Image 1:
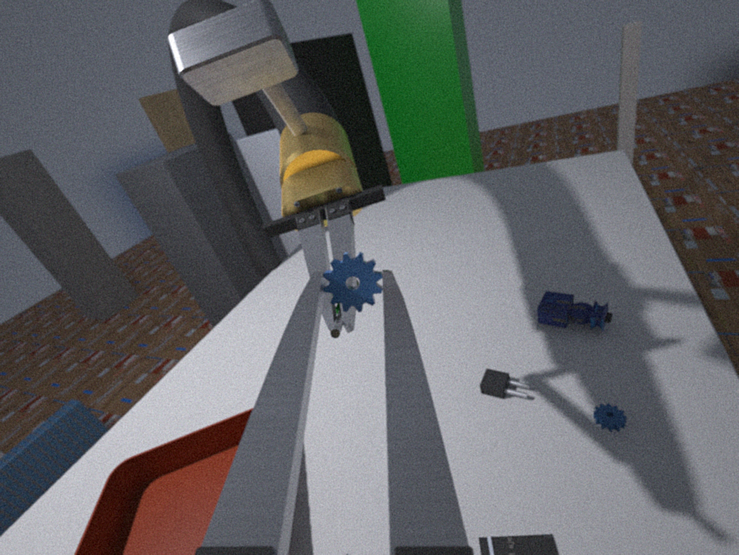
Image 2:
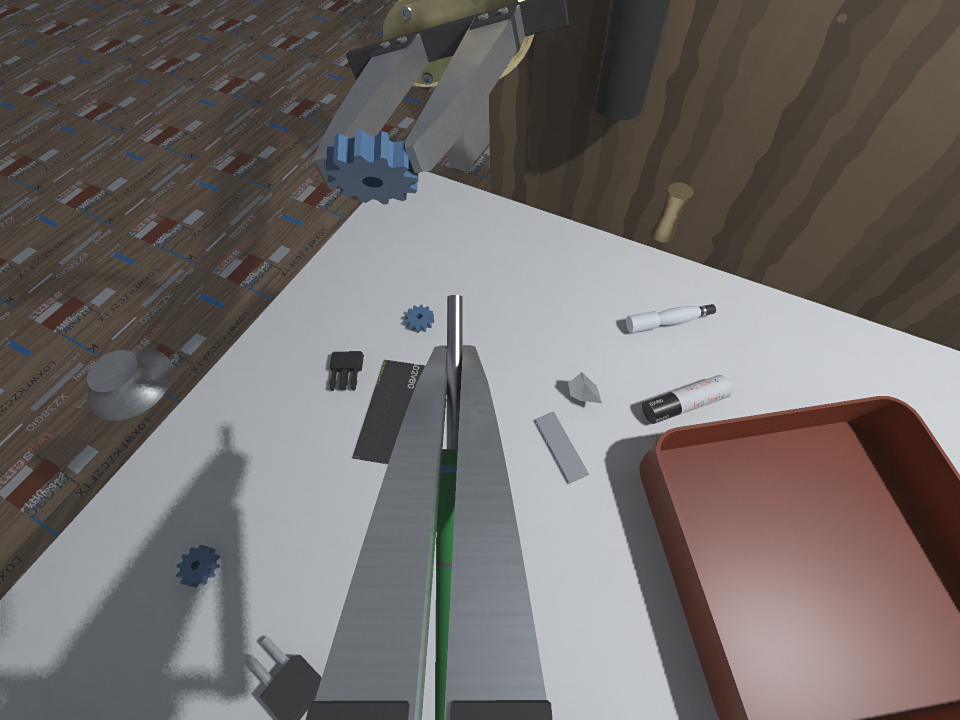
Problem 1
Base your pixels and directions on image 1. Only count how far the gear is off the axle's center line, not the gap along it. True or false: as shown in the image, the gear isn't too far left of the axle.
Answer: True

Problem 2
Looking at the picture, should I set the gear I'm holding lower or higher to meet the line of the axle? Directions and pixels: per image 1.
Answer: lower

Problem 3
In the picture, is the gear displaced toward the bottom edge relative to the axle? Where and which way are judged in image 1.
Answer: No

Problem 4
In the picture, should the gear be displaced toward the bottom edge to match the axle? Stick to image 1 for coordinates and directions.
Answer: Yes
